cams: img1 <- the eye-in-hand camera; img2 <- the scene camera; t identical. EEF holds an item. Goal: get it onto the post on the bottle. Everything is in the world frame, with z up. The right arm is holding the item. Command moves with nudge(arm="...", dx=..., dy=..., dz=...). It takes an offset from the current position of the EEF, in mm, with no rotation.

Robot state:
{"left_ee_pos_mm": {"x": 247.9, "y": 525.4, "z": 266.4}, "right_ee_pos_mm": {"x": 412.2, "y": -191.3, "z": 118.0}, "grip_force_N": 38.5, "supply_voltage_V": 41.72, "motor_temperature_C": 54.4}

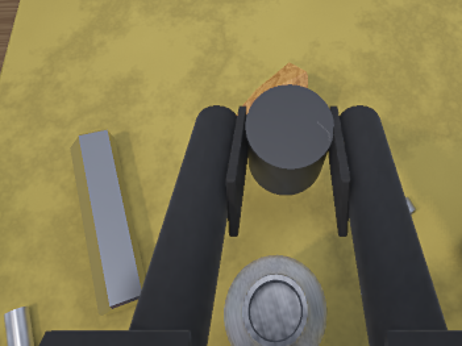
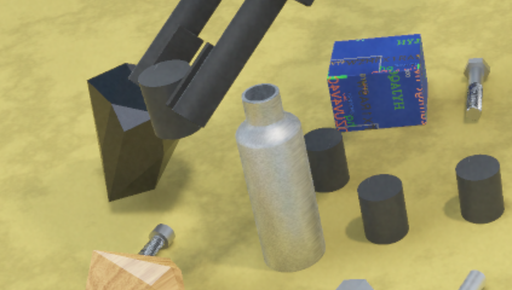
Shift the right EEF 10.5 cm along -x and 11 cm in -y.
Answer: nudge(arm="right", dx=-105.0, dy=-110.0, dz=0.0)
